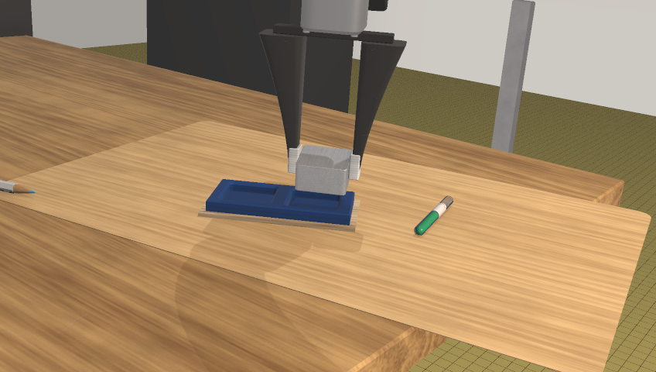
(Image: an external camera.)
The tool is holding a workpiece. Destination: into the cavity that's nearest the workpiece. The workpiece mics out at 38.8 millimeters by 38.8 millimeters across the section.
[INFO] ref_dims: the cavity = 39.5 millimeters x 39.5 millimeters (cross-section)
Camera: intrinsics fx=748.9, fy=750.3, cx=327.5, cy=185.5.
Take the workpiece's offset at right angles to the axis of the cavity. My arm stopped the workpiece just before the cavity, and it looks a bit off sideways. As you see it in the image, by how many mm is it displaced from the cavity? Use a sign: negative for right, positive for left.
-6.5 mm
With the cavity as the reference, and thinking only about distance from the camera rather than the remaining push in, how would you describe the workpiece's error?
Closer to the camera than the target
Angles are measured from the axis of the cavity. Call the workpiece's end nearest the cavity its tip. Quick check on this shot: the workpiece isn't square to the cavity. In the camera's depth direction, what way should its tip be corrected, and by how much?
Toward the camera, 7.4°
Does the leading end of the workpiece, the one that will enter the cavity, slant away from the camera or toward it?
away
